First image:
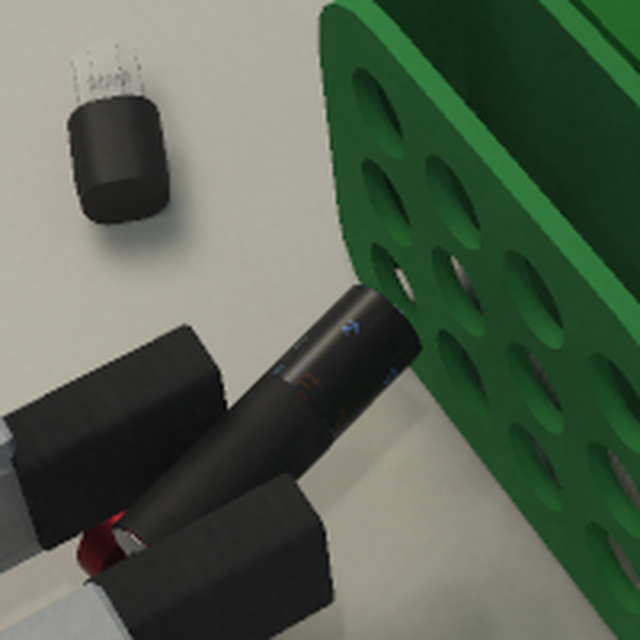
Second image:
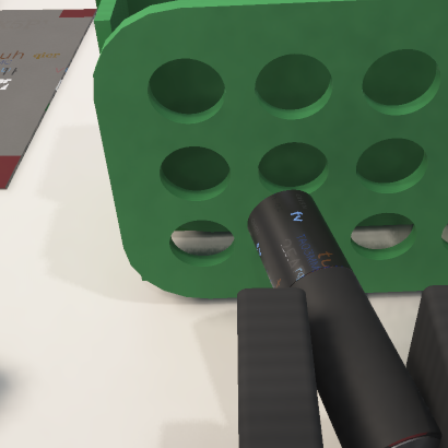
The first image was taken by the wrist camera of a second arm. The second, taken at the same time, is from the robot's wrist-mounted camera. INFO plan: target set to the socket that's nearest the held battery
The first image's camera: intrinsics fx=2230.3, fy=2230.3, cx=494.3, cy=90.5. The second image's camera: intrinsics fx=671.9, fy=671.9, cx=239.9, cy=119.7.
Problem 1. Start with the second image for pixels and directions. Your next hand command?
Tilt the held battery's rear end 16° left and 7° closer to the camera, pivoting on its tip. Move the held battery 3.5 mm right and 2.3 mm closer to the camera. Then slide it straight in.
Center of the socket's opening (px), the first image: (457, 291)
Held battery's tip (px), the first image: (387, 318)
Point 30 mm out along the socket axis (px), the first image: (280, 384)
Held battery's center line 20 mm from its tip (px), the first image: (295, 412)
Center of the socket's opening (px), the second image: (293, 170)
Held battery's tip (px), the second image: (280, 214)
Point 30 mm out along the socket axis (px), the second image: (306, 281)
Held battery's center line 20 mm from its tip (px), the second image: (320, 295)
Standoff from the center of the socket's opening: 10.4 mm
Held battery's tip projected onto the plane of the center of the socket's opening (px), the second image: (277, 180)
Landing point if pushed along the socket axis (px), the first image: (446, 287)
